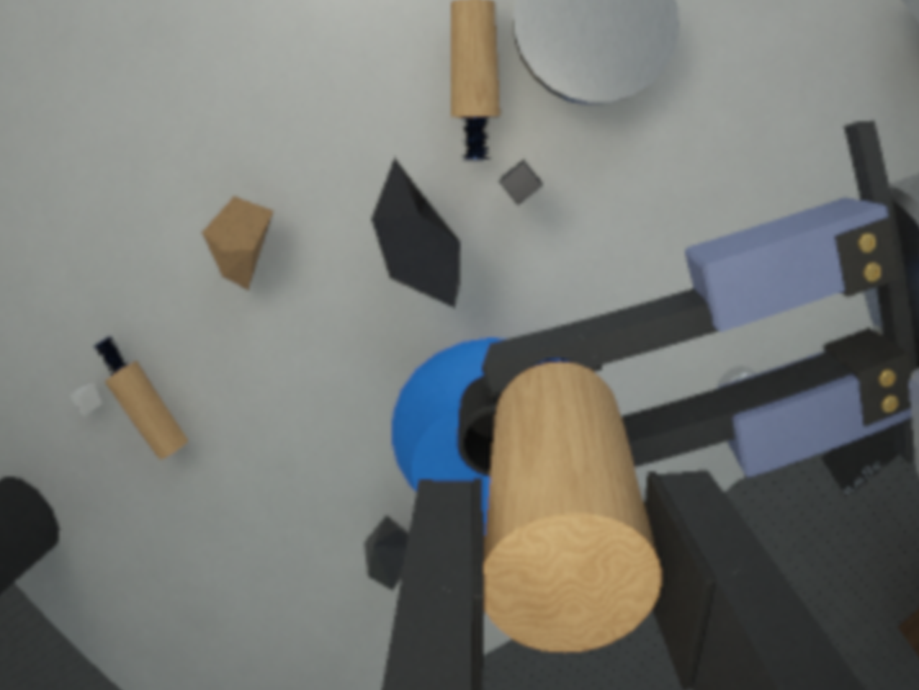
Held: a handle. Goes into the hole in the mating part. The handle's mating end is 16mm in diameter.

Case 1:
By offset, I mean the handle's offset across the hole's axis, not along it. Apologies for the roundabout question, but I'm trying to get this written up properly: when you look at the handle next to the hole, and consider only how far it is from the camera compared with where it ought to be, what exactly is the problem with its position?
It's too close to the camera
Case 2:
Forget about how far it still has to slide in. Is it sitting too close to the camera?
Yes
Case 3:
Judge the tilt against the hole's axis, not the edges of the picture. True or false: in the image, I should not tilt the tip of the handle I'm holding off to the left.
False
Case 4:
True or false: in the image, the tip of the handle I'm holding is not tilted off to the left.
True
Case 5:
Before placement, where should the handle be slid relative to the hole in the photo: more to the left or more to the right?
It should be slid more to the left.
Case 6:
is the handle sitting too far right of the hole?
yes
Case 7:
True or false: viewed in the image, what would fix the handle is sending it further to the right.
False
